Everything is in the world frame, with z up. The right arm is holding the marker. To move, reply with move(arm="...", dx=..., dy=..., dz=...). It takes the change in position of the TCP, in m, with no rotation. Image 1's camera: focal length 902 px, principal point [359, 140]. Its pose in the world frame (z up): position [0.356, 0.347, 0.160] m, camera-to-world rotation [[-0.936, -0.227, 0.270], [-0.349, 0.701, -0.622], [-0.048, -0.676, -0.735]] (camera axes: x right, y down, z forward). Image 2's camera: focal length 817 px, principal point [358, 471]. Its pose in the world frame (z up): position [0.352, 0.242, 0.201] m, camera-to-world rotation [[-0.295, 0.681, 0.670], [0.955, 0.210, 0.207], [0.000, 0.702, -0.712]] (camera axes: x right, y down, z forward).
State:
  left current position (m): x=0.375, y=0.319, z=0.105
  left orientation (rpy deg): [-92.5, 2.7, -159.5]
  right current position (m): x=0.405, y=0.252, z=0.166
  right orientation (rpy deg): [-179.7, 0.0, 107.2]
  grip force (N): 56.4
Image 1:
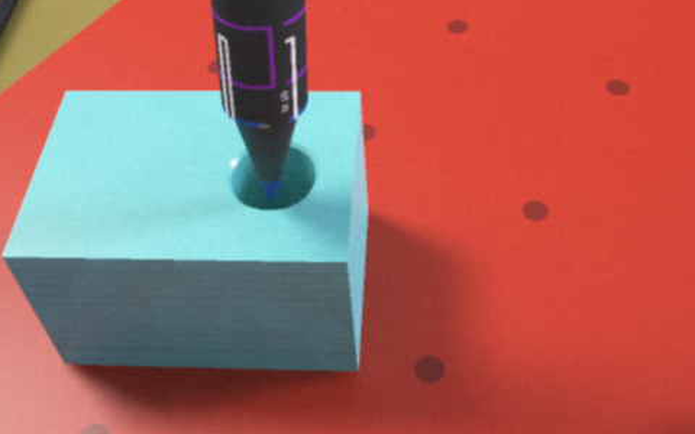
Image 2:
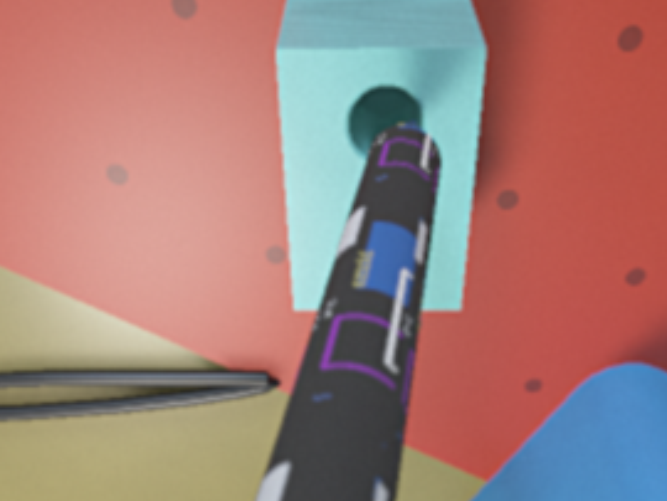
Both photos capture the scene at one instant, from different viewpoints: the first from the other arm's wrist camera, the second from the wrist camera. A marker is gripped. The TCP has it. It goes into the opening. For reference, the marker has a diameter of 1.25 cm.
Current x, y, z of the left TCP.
x=0.375, y=0.319, z=0.105
